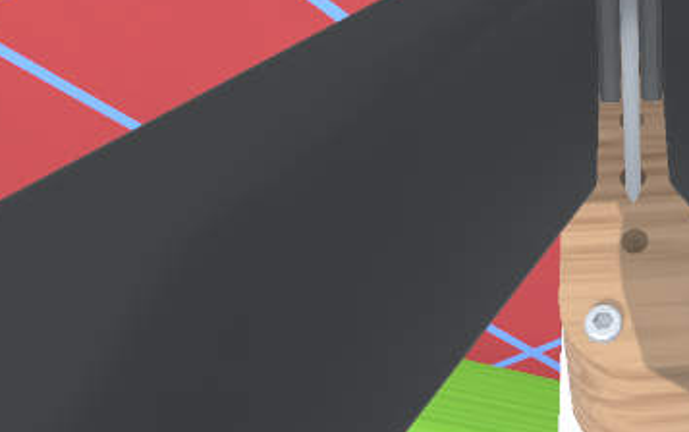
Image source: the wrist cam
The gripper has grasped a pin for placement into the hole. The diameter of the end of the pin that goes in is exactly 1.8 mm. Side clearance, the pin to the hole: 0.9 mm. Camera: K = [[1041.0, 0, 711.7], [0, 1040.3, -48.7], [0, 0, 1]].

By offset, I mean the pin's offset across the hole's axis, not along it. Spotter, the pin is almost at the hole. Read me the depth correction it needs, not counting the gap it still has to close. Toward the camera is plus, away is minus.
-1 mm
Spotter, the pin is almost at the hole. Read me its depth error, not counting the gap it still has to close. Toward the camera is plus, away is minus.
+1 mm
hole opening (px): [634, 241]
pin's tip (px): [633, 202]
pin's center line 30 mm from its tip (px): [629, 38]
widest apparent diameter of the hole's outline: 28 px
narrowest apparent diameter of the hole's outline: 24 px
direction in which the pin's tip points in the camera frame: [-0.04, 0.73, 0.68]
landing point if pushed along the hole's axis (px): [634, 247]
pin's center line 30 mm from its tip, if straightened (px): [629, 38]
